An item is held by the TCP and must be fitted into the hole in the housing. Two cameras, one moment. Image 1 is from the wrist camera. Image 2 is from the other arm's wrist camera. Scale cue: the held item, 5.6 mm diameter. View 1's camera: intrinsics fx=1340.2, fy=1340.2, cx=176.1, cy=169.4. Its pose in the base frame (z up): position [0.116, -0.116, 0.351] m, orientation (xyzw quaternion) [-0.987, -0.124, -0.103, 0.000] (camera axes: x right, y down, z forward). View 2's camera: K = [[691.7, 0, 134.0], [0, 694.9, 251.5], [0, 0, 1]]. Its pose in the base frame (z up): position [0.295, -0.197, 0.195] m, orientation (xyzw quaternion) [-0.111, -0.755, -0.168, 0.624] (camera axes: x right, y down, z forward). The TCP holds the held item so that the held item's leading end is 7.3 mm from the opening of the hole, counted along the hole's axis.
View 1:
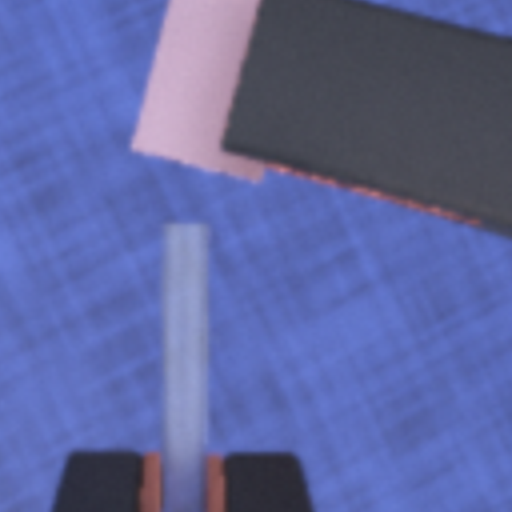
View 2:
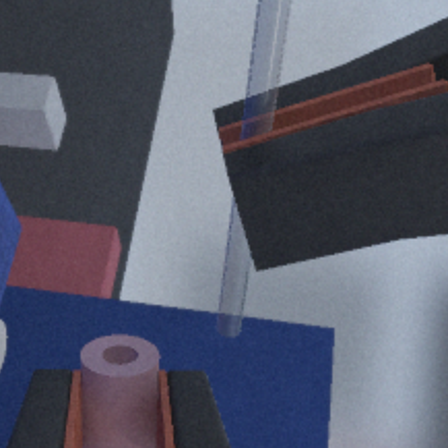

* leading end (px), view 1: (185, 224)
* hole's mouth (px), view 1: (196, 165)
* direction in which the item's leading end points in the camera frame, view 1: [0.01, -1.00, 0.01]
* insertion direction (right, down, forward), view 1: [0.25, -0.97, 0.00]
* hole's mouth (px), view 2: (119, 354)
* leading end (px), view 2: (228, 328)
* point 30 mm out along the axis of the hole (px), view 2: (121, 236)
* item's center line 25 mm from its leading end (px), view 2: (240, 241)
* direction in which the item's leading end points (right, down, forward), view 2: [-0.02, 0.80, 0.60]
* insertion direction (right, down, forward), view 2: [-0.02, 0.92, 0.39]
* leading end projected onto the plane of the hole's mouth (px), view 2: (226, 356)
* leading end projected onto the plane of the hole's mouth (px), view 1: (201, 165)
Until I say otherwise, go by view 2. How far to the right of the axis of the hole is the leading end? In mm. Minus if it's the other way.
25.1
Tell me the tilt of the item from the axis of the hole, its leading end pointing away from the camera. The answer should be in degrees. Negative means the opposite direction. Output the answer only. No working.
14
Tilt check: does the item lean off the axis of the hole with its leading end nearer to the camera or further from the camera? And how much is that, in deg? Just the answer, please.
14 degrees further
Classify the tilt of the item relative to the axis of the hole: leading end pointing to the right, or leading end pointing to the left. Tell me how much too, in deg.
2 degrees left
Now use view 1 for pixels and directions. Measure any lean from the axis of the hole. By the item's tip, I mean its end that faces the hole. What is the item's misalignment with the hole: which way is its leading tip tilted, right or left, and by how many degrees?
Left, 14 degrees
